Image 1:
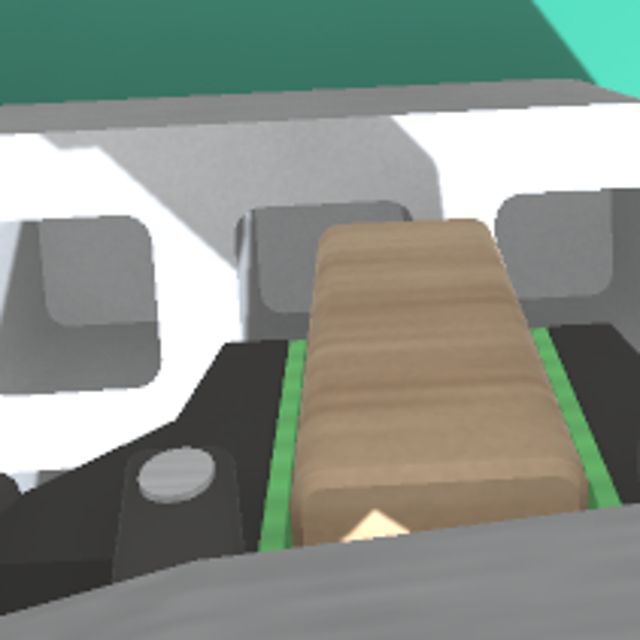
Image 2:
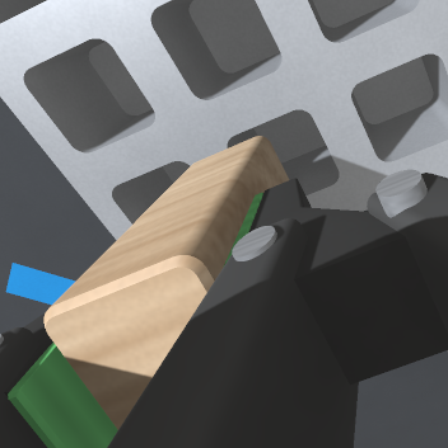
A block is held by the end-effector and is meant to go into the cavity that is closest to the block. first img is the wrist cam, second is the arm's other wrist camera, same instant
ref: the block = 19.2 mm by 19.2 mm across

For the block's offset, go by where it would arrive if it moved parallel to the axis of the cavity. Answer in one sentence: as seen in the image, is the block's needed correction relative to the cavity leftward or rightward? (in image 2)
Its needed correction is rightward.
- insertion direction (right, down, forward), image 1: [-0.05, -0.13, 0.99]
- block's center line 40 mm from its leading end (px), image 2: (168, 333)
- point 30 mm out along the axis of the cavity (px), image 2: (267, 255)
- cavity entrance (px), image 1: (328, 291)
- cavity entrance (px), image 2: (284, 161)
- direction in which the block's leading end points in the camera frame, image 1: [-0.03, -0.25, 0.97]
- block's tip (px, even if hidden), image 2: (246, 185)

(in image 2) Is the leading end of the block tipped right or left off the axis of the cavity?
right
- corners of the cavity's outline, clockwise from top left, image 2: (221, 141), (306, 104), (343, 180), (264, 212)

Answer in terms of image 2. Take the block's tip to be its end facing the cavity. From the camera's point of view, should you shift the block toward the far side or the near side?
The near side
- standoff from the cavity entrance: 4 mm
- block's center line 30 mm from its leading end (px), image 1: (427, 468)
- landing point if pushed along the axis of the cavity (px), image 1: (404, 286)

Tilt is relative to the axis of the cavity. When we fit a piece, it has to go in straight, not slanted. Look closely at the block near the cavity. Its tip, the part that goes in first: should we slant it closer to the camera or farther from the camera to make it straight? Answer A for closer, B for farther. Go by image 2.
A
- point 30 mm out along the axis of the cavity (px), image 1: (322, 406)
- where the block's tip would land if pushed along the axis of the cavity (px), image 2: (249, 176)
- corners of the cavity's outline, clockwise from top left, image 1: (232, 208), (413, 199), (420, 370), (244, 381)
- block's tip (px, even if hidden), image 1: (407, 298)

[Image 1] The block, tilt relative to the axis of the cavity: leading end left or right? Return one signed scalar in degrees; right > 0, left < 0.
2
